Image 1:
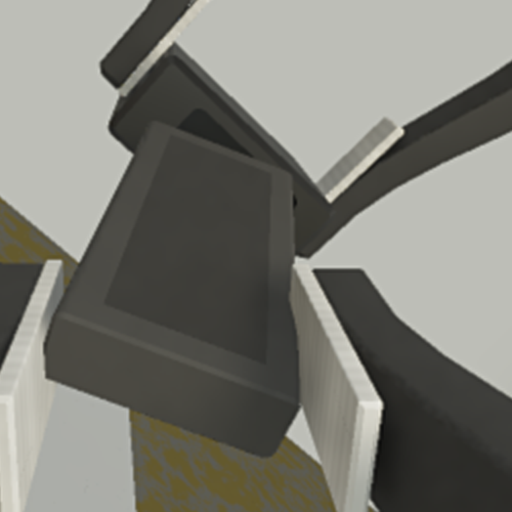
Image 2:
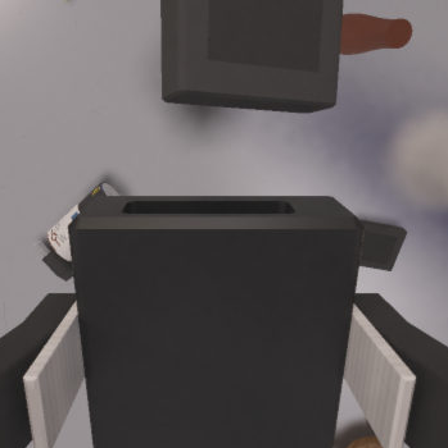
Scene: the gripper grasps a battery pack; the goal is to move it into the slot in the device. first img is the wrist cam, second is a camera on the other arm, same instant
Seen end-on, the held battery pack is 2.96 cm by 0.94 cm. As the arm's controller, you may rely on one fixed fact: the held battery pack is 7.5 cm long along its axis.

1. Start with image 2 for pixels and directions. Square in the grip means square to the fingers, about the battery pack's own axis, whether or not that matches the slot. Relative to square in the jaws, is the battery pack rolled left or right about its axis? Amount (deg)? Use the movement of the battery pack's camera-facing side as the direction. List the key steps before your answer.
Across its tip, its midline runs from (171, 98) to (320, 110)
Square in the fingers, that would run from (186, 93) to (303, 113)
So it's rolled about 18° left
Answer: left, 18 degrees
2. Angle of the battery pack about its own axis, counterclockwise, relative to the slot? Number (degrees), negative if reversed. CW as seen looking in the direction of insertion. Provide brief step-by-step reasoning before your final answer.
Across its tip, its midline runs from (171, 98) to (320, 110)
Matched to the slot, that would run from (166, 104) to (334, 105)
So it's rolled about 23° counterclockwise
Answer: 23
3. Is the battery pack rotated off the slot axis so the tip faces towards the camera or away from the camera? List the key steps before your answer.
If it were straight, the battery pack would be seen about 88° from end-on
It's seen about 99° from end-on
Its tail end leans 99 - 88 = 11° away from the camera, so its tip points towards the camera
Answer: towards
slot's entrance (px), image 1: (232, 172)
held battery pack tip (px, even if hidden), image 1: (213, 167)
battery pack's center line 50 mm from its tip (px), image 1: (188, 286)
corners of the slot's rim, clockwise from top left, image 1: (198, 104), (300, 202), (265, 237), (162, 142)
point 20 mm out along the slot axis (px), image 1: (241, 194)
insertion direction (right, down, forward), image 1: [0.00, -0.38, 0.93]
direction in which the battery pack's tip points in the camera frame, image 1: [0.13, -0.49, 0.86]
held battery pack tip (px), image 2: (250, 104)
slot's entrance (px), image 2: (208, 207)
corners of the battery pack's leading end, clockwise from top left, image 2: (163, 102), (180, 93), (335, 107), (307, 113)
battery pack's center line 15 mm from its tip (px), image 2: (253, 5)
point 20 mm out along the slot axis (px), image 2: (209, 88)
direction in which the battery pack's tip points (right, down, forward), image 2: [-0.01, 0.97, 0.25]
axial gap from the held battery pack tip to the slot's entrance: 17.4 mm
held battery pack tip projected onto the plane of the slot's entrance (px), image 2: (246, 206)
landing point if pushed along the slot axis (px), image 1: (209, 150)
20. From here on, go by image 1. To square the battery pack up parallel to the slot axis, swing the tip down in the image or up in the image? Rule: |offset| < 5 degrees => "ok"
down
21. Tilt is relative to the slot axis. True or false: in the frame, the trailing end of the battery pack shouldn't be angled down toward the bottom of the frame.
True
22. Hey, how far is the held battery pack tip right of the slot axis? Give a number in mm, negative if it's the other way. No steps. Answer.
-5.3
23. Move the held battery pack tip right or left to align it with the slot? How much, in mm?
right, 5.3 mm
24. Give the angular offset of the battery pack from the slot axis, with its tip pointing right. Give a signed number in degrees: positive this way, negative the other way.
7
